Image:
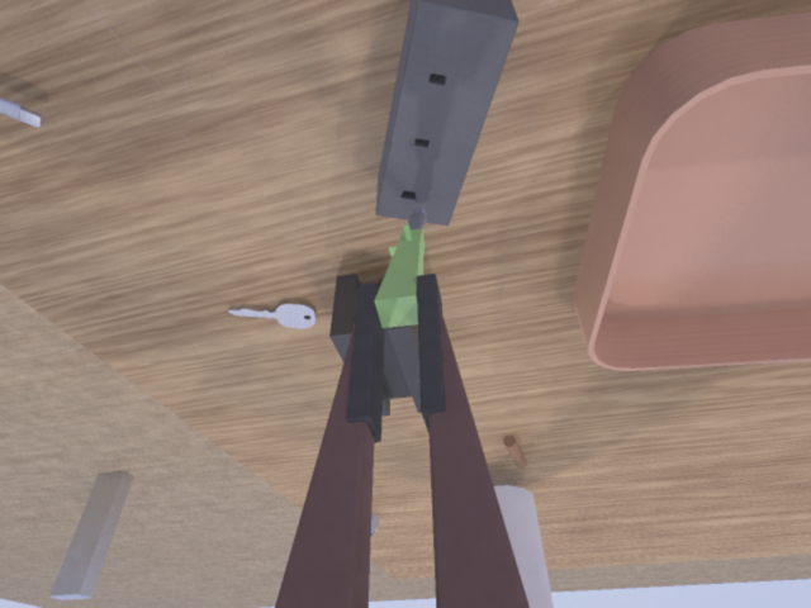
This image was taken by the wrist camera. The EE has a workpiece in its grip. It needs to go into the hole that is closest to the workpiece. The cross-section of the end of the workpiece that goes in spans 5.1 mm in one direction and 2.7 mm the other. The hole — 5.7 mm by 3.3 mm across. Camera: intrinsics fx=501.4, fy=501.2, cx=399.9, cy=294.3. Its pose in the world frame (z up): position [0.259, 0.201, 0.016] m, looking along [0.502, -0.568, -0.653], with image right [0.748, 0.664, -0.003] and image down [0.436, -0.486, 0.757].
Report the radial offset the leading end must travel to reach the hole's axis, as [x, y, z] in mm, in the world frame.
[-5.8, 0.7, 0.0]
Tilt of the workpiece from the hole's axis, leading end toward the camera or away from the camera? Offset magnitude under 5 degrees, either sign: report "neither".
Away
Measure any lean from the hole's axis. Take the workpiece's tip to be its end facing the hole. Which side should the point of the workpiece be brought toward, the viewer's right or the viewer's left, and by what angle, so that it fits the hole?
The viewer's left, 5°
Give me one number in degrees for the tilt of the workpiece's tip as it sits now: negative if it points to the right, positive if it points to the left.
-5°
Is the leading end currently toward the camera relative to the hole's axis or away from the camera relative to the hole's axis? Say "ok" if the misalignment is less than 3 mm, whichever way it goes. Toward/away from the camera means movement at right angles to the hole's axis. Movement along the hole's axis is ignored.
Away
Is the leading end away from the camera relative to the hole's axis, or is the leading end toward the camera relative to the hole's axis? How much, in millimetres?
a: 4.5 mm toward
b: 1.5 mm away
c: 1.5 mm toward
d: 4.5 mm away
d
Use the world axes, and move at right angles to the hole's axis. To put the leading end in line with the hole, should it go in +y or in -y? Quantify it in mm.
+y, 0.7 mm
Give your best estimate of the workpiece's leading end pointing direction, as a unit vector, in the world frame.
[0.28, -0.15, -0.95]
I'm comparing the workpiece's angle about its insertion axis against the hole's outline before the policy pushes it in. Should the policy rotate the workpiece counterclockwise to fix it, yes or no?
No.
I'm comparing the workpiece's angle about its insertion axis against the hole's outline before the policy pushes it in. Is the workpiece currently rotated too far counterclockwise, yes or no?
Yes.
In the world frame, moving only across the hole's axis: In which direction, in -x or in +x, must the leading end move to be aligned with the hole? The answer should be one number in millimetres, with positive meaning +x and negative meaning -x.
-5.8
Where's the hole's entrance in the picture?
[408, 195]
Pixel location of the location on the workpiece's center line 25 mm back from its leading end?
[413, 240]
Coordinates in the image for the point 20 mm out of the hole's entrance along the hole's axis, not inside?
[409, 231]
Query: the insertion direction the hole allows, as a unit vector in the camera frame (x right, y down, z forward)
[0.00, -0.76, 0.65]
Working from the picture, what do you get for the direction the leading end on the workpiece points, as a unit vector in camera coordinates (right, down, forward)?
[0.11, -0.52, 0.85]
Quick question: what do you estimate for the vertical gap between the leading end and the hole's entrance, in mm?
3.9 mm
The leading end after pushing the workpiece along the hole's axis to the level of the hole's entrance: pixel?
[418, 204]
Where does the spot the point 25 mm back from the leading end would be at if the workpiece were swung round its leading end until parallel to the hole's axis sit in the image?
[420, 258]
